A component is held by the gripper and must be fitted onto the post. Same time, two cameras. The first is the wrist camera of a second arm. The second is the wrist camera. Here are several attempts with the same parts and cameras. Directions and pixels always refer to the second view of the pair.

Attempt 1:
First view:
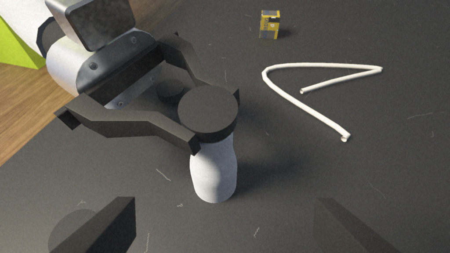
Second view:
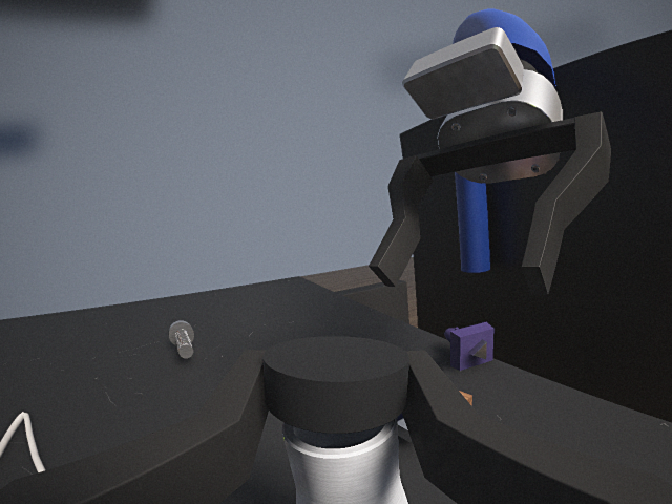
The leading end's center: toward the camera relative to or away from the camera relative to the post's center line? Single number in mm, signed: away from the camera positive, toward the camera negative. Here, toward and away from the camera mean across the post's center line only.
-0.2

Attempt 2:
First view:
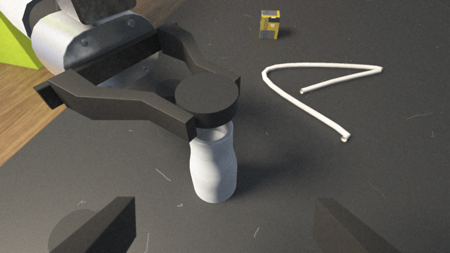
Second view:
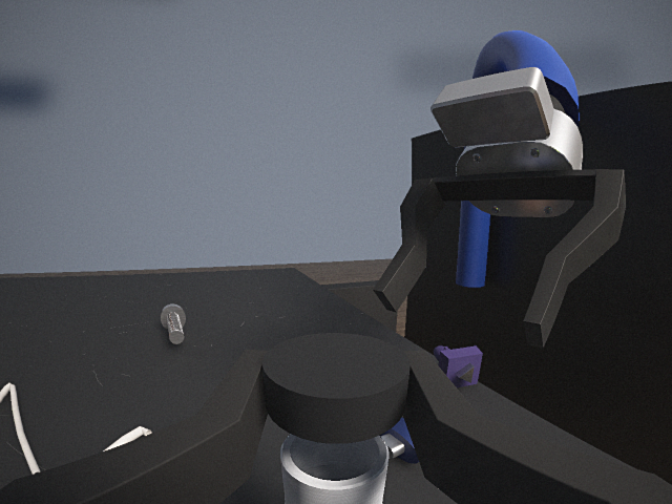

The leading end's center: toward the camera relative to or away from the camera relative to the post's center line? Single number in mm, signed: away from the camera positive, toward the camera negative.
0.0
